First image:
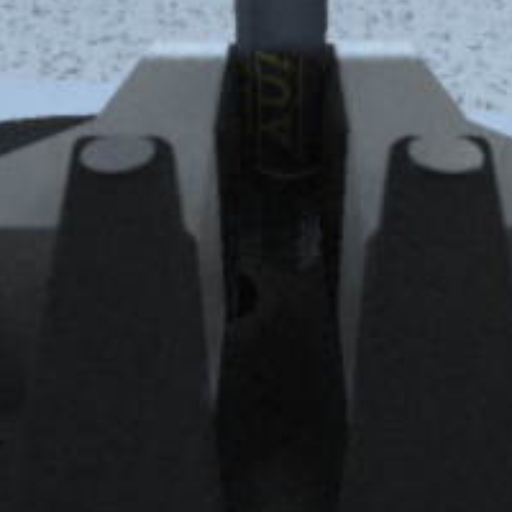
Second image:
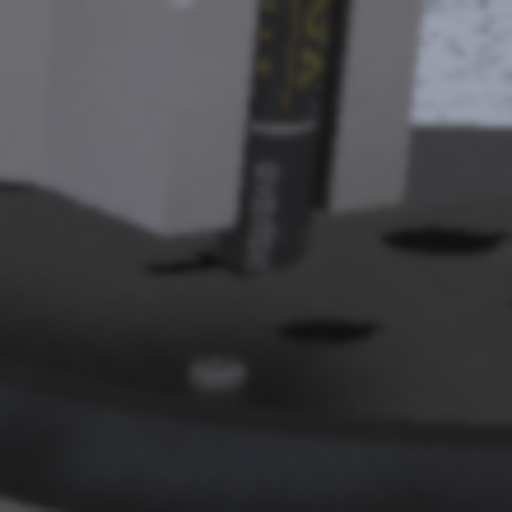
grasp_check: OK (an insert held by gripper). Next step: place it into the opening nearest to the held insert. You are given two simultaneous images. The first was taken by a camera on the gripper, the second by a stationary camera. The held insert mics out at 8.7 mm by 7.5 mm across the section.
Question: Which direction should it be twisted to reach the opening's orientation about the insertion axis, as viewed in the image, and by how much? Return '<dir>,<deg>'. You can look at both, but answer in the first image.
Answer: clockwise,8
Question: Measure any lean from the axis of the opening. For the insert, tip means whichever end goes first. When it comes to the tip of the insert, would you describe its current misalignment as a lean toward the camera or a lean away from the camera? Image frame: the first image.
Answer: Toward
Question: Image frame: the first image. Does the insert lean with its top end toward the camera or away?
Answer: away
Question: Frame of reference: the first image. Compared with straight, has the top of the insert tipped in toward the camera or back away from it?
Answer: It has tipped 4 degrees back away from the camera.
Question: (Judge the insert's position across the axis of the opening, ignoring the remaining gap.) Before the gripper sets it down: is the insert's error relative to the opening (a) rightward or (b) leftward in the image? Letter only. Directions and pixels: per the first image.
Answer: a
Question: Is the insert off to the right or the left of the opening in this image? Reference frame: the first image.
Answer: The right
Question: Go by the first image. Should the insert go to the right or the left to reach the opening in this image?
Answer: The left
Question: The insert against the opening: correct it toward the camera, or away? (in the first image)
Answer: away
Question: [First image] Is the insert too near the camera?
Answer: Yes
